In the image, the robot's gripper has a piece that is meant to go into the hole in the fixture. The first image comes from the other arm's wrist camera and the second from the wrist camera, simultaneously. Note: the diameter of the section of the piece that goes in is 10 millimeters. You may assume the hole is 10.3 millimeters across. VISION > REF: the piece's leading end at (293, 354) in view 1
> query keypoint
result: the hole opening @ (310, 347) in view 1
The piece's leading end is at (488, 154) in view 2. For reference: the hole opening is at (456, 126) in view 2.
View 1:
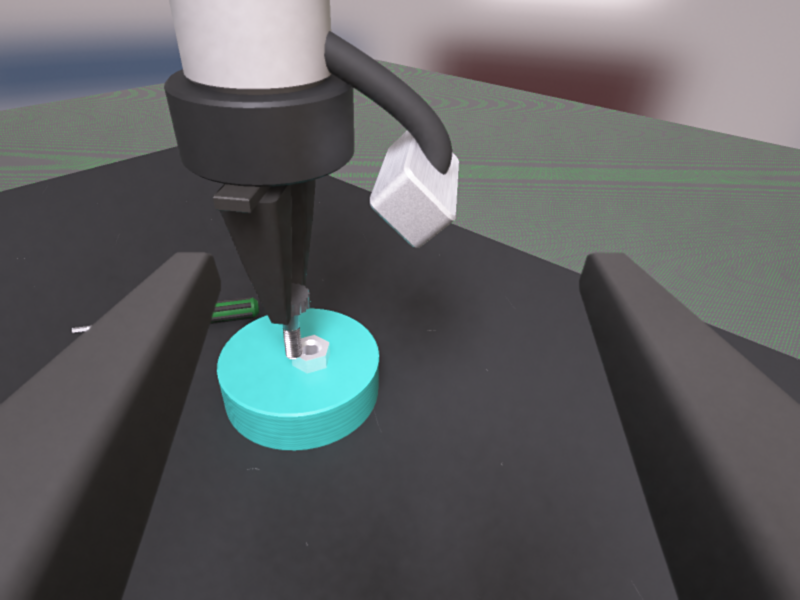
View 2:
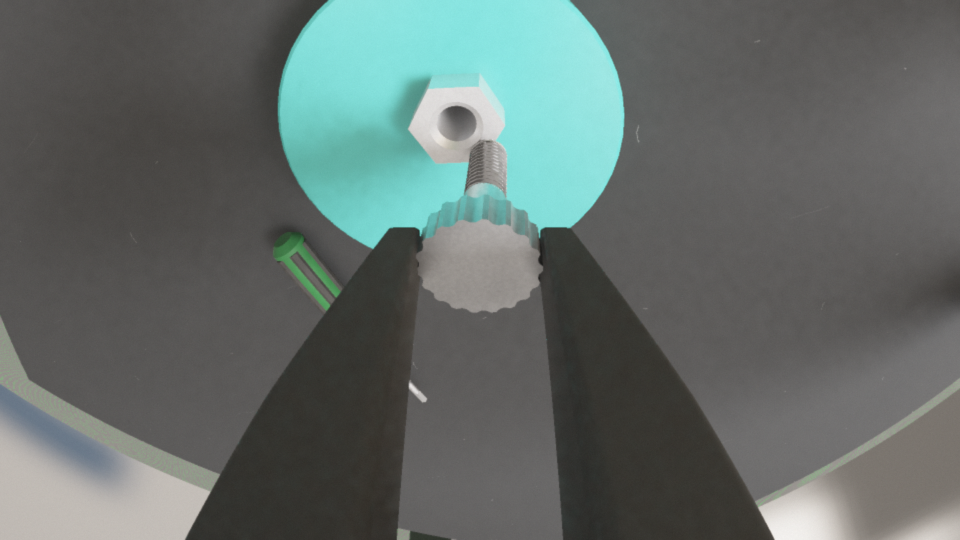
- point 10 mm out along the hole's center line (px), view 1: (309, 335)
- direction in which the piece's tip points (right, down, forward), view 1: [-0.04, 0.83, 0.55]
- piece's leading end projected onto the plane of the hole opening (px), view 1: (293, 355)
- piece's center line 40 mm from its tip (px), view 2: (479, 256)
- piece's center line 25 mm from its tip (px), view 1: (290, 321)
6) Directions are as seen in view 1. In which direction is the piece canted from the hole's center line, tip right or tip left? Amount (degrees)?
left, 1°
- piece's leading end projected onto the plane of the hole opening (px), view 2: (488, 154)
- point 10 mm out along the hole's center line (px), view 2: (453, 144)
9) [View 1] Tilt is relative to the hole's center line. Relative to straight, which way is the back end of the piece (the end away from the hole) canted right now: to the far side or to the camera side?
Far side
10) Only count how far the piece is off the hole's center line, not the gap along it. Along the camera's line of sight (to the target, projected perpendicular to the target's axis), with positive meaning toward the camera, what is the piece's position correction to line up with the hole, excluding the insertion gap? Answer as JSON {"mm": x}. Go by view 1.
{"mm": -5.1}
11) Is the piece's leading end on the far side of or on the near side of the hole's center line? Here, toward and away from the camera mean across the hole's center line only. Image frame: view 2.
far side
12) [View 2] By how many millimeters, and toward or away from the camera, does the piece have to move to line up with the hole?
7.5 mm toward the camera.
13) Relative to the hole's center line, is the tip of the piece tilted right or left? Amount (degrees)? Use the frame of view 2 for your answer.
right, 2°
